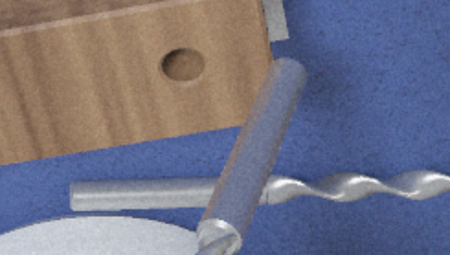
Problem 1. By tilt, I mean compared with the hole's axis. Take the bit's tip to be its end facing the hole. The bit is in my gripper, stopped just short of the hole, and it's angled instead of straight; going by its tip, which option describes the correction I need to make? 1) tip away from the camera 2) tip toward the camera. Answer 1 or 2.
2

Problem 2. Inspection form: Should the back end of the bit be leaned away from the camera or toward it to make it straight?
The back end should be leaned 7° away from the camera.

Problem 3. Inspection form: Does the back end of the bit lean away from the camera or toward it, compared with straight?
The back end leans 7° toward the camera.

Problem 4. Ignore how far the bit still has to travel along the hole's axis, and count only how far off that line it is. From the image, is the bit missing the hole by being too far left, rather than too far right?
No

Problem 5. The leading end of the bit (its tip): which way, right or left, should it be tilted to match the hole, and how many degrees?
Left, 20°
